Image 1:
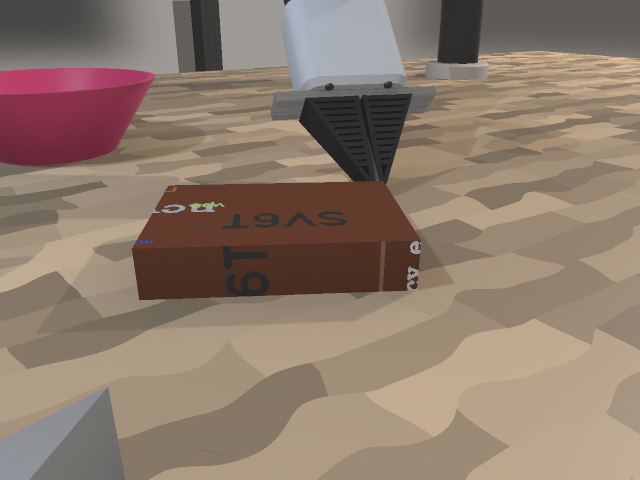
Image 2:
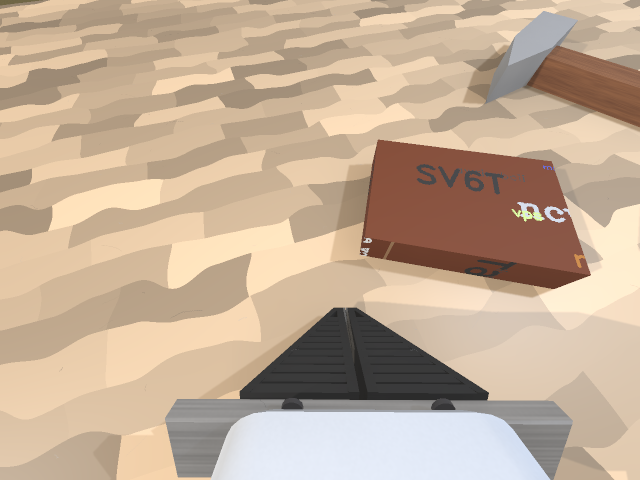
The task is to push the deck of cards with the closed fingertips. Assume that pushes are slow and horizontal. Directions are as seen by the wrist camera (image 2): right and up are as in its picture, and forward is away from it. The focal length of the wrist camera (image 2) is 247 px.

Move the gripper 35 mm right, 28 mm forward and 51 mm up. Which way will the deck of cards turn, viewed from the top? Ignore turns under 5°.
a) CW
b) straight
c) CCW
a
